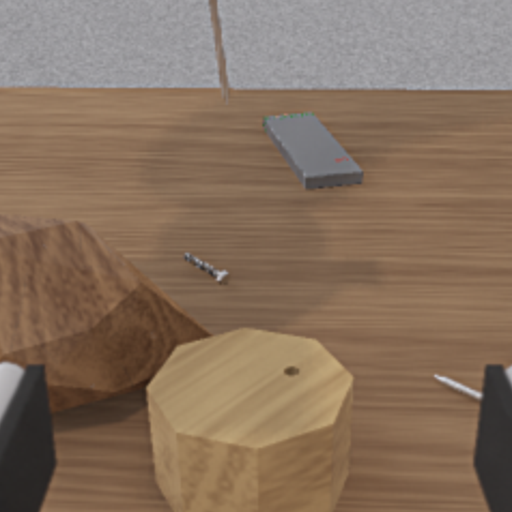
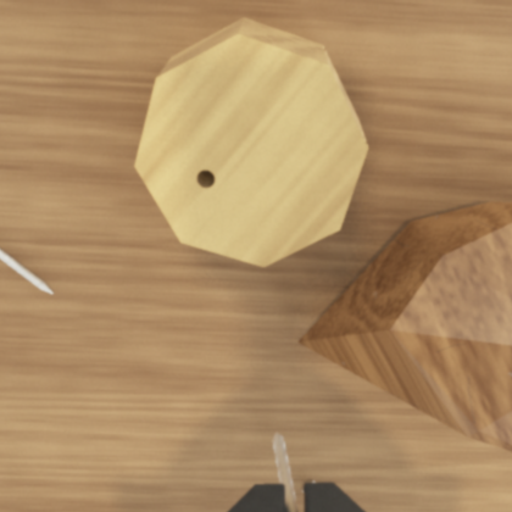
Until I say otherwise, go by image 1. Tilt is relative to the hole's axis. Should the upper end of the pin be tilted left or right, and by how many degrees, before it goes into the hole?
Right, 5 degrees
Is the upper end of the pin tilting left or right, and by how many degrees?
Left, 5 degrees
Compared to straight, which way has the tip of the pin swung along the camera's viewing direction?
Away from the camera
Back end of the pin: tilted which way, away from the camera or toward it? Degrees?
Toward the camera, 5°
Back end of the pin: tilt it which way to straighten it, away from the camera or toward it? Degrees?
Away from the camera, 5°
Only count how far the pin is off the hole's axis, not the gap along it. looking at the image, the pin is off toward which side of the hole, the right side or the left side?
the left side
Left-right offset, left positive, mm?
15.7 mm
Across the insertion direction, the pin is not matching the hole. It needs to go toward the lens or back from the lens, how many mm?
Toward the lens, 33.7 mm.
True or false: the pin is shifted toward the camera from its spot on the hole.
False
